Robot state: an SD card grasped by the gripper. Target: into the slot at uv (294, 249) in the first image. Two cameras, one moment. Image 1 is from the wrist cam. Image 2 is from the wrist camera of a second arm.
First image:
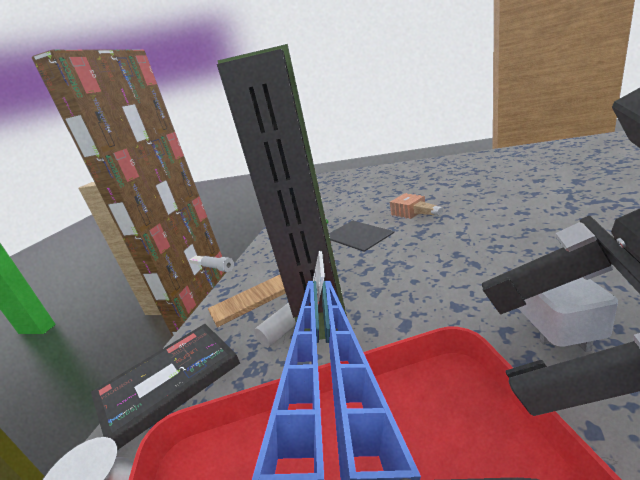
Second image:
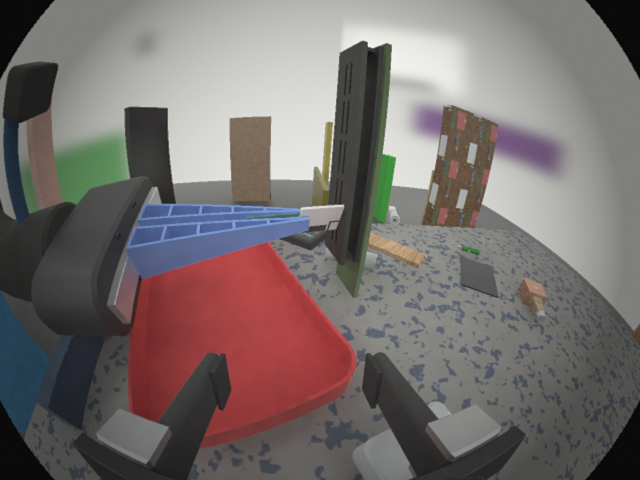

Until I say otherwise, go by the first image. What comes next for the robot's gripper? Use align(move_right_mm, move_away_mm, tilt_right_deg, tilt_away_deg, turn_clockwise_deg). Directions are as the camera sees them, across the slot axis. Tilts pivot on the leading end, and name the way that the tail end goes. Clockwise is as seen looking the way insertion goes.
align(-15.0, -12.1, -1, 0, -22)
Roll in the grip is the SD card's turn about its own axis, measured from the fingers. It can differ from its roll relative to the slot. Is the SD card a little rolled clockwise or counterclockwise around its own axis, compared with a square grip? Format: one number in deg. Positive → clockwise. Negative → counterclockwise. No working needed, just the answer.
9
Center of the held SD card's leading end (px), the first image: [317, 266]
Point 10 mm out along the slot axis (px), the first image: [294, 257]
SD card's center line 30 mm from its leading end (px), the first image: [318, 291]
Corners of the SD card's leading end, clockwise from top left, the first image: [318, 250], [321, 251], [315, 282], [312, 281]
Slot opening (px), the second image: [336, 193]
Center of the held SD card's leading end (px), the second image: [339, 217]
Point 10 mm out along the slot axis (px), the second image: [324, 194]
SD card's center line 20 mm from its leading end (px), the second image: [315, 219]
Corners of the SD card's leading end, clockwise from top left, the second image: [343, 204], [344, 206], [336, 229], [335, 227]
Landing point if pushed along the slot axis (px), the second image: [340, 217]
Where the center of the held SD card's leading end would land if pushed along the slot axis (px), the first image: [317, 266]
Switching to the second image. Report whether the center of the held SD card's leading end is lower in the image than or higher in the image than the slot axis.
Lower
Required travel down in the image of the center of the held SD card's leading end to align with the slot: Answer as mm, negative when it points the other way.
-18.5
